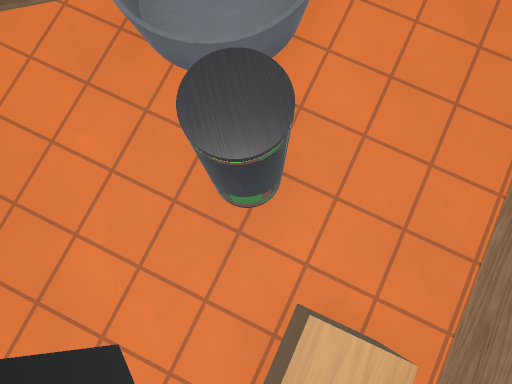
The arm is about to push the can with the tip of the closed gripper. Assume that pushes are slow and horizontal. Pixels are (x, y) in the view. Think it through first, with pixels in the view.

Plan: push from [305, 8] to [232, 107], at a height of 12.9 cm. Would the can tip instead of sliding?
Center of mass: [243, 147]
The push is 12.9 cm up, and the edge of the base is 2.6 cm past the center of mass.
Tipping takes table friction over about 0.2, and most tables have more.
Answer: Yes
